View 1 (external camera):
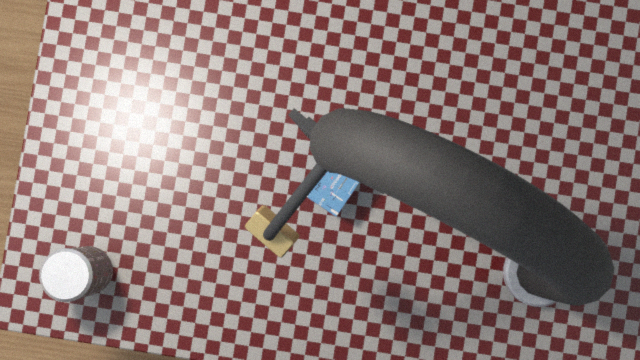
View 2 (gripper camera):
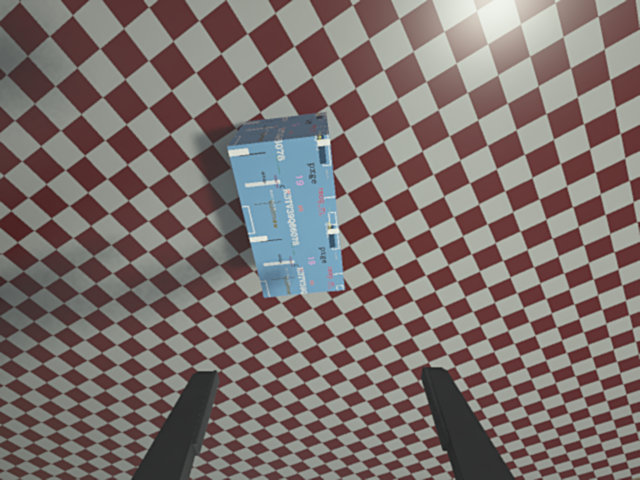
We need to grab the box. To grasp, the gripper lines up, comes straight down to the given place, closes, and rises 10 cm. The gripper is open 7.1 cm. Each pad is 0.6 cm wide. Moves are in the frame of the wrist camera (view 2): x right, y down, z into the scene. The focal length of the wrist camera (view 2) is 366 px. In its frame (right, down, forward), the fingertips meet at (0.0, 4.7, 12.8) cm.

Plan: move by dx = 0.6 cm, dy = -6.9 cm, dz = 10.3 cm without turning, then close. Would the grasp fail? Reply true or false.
true

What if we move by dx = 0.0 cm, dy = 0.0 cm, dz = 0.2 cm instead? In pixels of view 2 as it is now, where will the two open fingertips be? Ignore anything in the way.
(221, 372) and (420, 369)

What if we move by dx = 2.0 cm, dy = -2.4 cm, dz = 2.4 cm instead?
(283, 295) and (454, 292)

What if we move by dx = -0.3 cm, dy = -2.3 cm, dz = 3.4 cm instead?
(233, 295) and (393, 292)

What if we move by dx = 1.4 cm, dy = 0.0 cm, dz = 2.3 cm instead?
(267, 354) and (439, 352)
